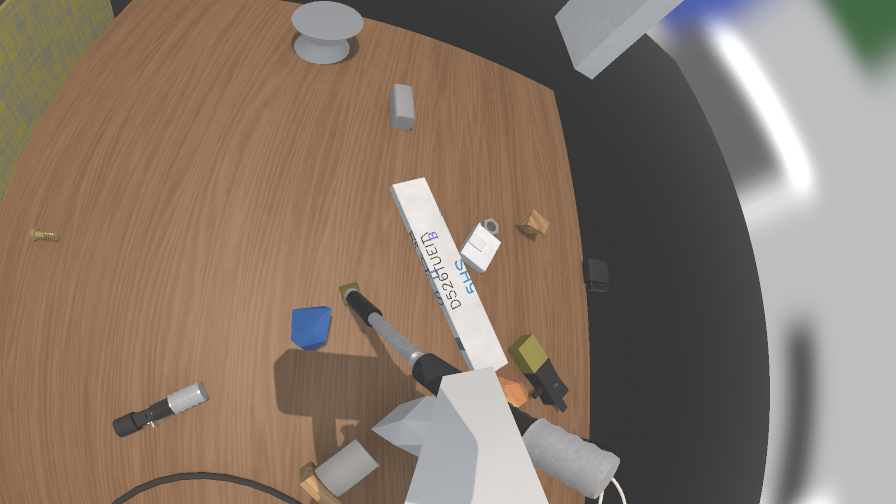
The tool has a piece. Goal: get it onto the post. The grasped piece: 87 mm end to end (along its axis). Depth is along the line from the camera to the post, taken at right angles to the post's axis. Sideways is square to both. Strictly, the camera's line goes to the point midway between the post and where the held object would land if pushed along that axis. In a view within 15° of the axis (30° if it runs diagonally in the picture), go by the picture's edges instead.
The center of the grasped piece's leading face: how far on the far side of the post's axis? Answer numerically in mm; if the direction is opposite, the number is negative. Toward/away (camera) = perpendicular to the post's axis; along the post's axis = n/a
-4
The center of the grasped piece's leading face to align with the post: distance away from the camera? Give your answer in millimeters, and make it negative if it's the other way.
4
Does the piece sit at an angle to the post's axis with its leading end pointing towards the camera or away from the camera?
Towards
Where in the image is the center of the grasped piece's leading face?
(425, 367)
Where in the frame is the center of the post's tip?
(418, 360)
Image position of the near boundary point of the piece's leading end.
(416, 359)
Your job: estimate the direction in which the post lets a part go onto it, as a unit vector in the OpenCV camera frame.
[-0.52, -0.15, 0.84]
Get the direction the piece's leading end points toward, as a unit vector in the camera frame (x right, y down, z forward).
[-0.61, -0.15, 0.78]
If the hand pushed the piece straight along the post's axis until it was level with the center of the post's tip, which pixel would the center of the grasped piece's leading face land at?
(412, 355)
